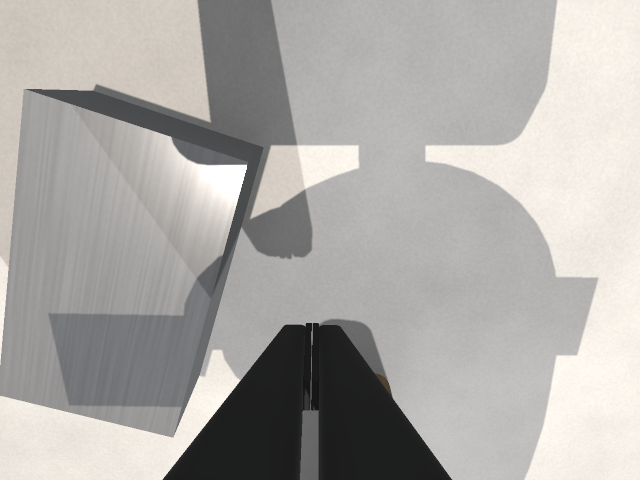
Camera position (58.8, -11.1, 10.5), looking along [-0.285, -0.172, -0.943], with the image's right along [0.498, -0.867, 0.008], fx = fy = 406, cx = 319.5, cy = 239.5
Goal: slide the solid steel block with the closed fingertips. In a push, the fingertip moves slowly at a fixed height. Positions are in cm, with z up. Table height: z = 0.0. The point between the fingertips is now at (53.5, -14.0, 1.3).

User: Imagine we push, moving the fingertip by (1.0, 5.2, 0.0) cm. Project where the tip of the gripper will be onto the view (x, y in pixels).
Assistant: (139, 209)

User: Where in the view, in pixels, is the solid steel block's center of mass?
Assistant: (134, 268)

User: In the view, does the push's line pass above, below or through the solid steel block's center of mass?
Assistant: Above it

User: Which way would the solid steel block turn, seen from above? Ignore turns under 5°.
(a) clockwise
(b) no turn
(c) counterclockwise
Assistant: c
